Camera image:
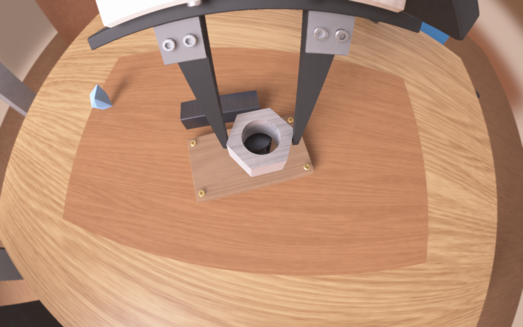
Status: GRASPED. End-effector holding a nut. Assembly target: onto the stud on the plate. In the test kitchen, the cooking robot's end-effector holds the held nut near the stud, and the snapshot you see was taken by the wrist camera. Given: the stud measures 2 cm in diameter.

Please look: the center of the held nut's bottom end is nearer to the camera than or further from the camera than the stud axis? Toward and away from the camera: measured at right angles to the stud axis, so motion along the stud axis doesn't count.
nearer

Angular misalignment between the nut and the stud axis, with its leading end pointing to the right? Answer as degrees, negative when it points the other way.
-1
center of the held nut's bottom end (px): [259, 148]
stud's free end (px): [256, 136]
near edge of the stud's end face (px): [256, 149]
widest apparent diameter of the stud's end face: 29 px
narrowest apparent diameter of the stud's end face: 26 px
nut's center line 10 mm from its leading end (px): [260, 141]
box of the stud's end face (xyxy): [241, 123, 270, 149]
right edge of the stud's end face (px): [270, 136]
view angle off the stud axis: 25°
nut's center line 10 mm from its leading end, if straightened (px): [260, 141]
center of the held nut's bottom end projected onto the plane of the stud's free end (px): [259, 149]
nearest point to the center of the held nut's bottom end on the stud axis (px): [256, 135]
